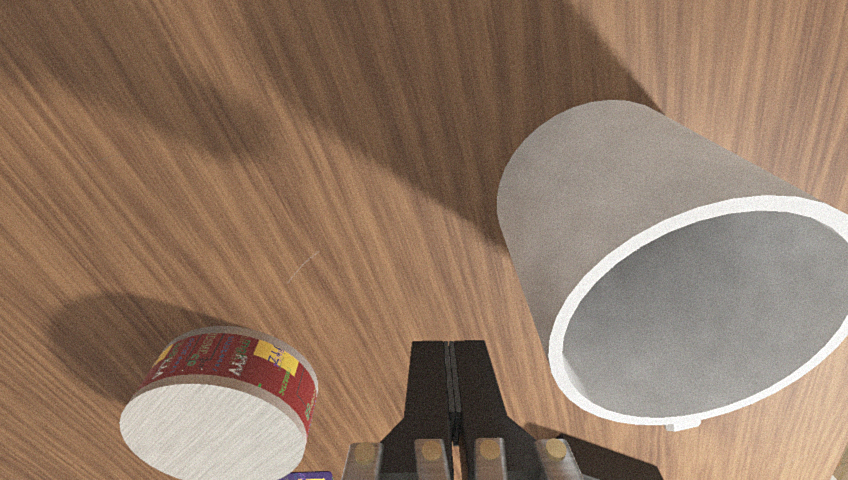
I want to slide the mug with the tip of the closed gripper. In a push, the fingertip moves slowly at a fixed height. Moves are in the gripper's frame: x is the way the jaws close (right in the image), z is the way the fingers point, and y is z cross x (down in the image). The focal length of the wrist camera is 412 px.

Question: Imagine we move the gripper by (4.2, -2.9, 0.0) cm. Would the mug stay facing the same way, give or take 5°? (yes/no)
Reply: no

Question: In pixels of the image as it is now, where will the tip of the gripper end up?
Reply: (601, 285)

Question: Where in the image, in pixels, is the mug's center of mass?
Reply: (626, 251)

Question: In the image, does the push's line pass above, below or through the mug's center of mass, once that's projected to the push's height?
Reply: Above it
